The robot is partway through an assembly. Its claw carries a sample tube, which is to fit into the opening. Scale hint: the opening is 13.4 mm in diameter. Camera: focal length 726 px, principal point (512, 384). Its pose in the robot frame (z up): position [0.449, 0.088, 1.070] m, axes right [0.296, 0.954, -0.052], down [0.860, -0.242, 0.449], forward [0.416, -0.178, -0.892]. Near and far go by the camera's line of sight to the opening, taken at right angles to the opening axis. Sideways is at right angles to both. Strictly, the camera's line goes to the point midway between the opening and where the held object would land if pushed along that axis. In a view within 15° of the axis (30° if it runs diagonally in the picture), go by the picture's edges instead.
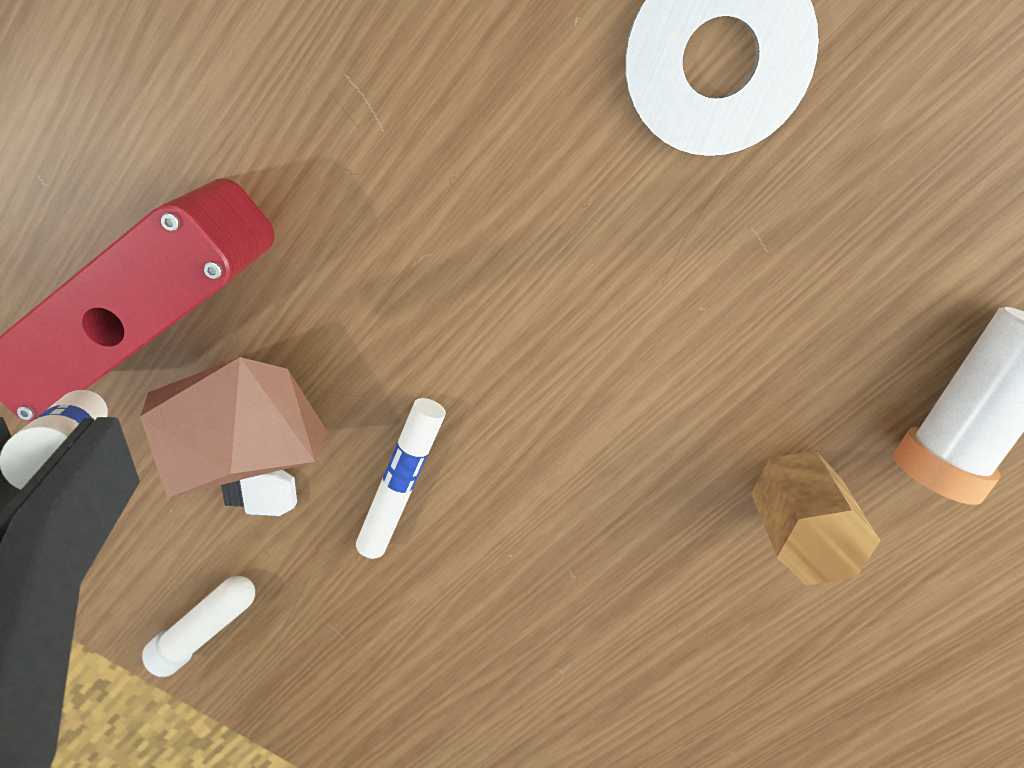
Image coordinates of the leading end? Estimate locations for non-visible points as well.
(82, 411)

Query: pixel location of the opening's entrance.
(103, 327)

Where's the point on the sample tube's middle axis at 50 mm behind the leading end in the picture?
(57, 439)

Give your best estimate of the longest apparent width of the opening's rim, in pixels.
46 px

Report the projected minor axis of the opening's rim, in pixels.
34 px

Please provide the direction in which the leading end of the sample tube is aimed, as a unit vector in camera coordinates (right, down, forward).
[-0.42, -0.09, 0.90]

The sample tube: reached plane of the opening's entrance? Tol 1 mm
No

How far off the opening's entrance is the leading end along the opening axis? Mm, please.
32 mm

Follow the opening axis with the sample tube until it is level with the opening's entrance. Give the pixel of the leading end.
(140, 363)

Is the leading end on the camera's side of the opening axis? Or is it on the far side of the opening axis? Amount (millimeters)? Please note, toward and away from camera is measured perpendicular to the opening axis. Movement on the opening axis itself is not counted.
0 mm

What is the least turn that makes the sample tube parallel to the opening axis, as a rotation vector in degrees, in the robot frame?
[33, 10, 0]

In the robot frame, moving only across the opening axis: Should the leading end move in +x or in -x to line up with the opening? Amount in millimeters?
-x, 14 mm

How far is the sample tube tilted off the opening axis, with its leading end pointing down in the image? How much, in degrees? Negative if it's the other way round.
0.1

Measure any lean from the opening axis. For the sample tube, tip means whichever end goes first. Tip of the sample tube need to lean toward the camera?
Yes

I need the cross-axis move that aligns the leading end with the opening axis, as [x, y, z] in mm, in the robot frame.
[-14.5, -5.0, 0.0]

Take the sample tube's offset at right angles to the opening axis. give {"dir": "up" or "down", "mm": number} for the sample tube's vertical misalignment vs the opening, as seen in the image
{"dir": "down", "mm": 15}

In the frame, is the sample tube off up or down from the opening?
down
